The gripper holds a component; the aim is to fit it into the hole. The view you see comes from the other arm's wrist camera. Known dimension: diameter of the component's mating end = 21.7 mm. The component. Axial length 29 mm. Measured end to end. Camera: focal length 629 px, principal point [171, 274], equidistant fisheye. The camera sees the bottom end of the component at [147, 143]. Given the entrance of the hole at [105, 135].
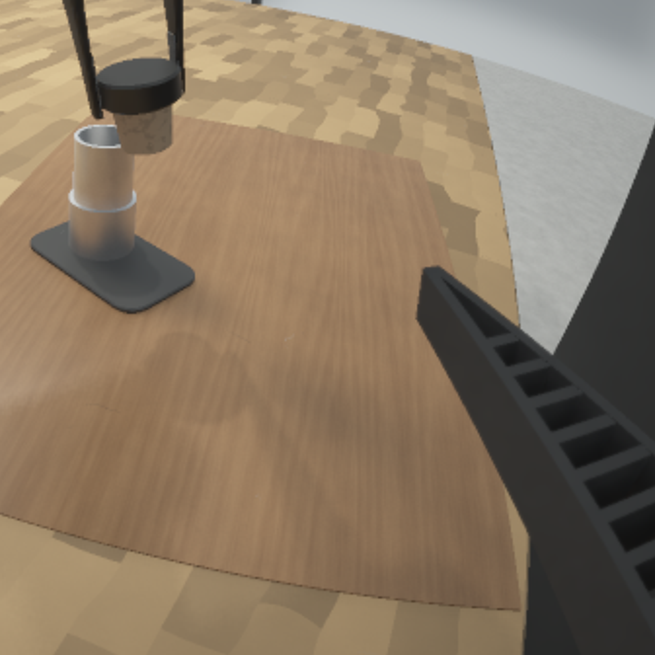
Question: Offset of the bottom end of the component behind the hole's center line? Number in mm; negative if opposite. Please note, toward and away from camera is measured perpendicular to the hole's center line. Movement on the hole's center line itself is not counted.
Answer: -31
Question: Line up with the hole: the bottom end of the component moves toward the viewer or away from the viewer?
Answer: Away
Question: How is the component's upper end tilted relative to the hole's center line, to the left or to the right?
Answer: Left
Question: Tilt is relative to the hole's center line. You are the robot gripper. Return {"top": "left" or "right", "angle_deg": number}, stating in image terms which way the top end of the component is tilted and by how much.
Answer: {"top": "left", "angle_deg": 11}
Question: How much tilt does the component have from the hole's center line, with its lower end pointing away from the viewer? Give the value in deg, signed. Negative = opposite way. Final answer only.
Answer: 3
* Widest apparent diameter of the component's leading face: 52 px
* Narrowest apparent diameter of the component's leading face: 23 px
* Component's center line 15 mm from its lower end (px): [141, 106]
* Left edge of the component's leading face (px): [121, 146]
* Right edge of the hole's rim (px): [131, 137]
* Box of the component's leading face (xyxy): [121, 132, 172, 155]
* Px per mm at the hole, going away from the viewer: 0.9
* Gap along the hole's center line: 10 mm
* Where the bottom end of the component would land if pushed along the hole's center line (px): [145, 168]
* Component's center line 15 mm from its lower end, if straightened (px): [149, 105]
